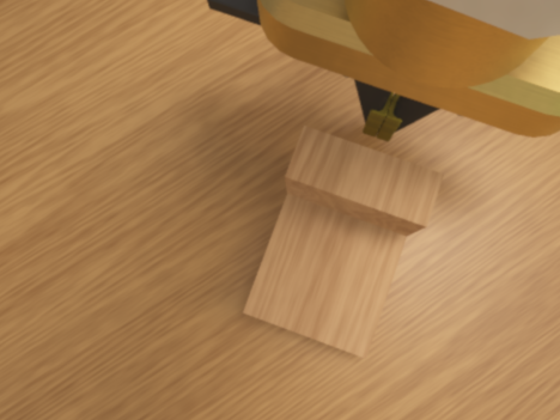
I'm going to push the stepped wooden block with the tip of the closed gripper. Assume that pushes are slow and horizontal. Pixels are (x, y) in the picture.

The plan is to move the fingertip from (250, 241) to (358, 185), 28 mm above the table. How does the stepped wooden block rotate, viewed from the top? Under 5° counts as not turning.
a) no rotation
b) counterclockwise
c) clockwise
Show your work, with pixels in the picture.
In the picture, it goes mostly right.
The center of mass is at (344, 222). Projected to the push's height, it's at (347, 218).
The push's line passes above the center of mass.
Pushing right, above the center of mass, turns it clockwise.
Answer: c
